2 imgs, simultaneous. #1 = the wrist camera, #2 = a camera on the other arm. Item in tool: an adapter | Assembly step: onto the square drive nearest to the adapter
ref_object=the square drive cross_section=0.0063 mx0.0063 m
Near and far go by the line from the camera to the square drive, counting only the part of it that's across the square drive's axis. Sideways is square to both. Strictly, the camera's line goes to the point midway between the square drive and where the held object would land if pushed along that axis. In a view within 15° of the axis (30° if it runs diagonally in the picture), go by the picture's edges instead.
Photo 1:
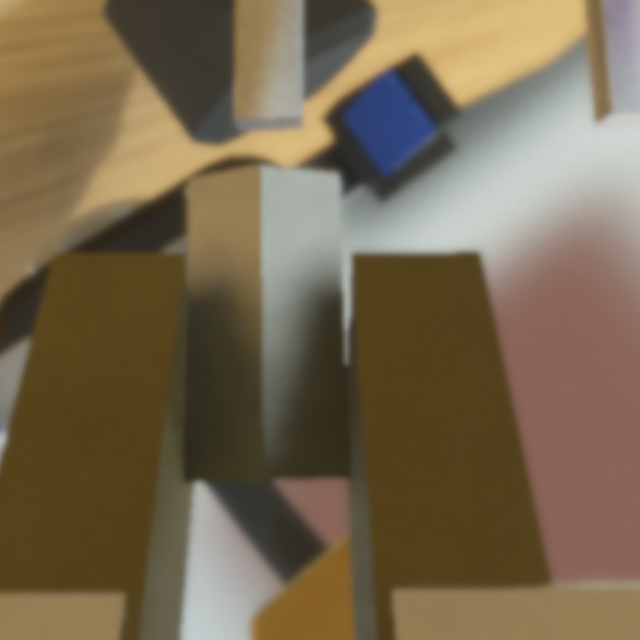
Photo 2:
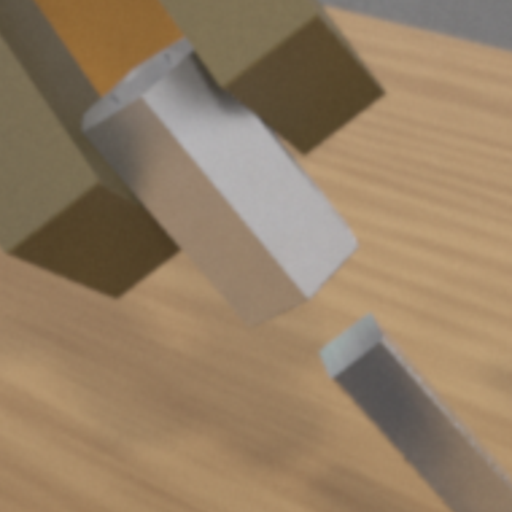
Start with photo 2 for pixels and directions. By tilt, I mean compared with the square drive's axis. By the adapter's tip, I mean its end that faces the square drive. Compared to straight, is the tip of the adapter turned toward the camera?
Yes
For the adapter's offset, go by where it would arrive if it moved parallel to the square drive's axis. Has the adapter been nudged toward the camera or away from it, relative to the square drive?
Away from it
